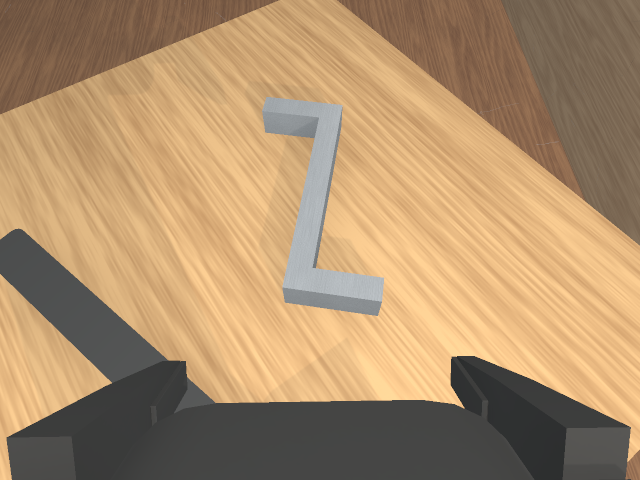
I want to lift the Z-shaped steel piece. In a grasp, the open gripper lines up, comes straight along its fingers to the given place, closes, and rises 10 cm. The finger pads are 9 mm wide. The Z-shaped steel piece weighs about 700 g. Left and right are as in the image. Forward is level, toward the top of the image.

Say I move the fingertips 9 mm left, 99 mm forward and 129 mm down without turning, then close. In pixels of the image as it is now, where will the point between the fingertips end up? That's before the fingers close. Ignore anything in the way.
(305, 269)

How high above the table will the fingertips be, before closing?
9 mm

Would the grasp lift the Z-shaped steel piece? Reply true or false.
false

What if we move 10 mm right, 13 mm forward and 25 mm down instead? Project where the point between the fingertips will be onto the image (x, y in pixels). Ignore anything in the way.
(348, 354)

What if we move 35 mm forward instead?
(319, 265)
